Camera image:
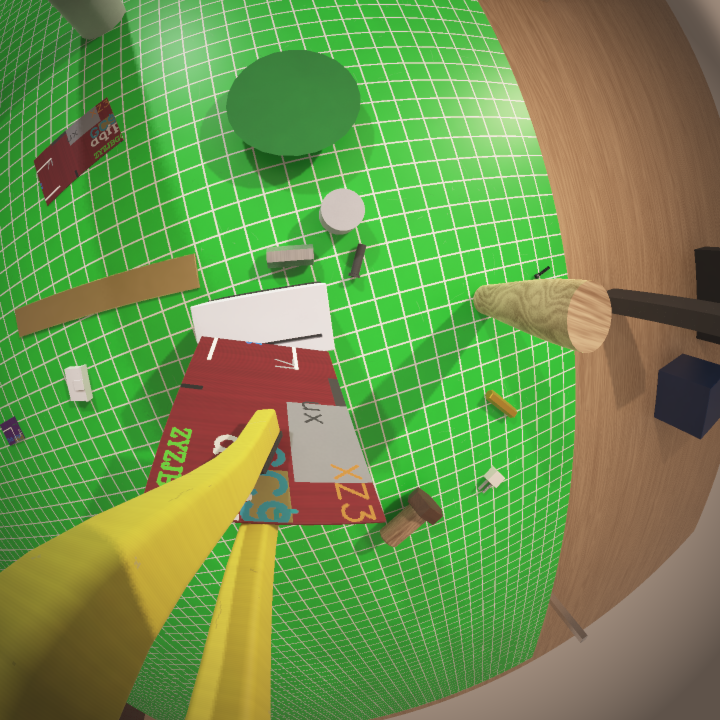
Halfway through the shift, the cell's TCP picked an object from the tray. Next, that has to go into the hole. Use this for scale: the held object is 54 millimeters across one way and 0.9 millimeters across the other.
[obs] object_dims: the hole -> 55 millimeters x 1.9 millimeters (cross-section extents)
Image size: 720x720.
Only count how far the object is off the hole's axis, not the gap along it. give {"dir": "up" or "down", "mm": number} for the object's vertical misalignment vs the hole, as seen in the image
{"dir": "up", "mm": 3.8}
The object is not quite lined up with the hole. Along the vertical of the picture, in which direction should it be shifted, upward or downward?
Downward
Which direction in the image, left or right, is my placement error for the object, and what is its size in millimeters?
Right, 1.9 mm
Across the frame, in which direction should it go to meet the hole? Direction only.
left
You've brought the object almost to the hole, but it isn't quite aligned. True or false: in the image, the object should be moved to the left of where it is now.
True
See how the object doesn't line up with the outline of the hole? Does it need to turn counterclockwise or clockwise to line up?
counterclockwise
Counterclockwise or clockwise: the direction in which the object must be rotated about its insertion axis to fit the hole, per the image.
counterclockwise
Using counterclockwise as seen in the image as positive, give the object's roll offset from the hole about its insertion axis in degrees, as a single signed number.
-18
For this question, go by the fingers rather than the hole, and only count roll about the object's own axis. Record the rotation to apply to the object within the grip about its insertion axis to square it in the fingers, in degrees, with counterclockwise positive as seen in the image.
+18°
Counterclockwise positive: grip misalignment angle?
-18°
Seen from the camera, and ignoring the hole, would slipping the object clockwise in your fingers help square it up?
No
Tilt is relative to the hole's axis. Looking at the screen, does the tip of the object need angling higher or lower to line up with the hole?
Lower
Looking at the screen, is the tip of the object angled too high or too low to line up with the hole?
Too high
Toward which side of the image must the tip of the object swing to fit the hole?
Right
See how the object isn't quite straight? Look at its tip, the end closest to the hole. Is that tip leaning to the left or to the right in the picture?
Left
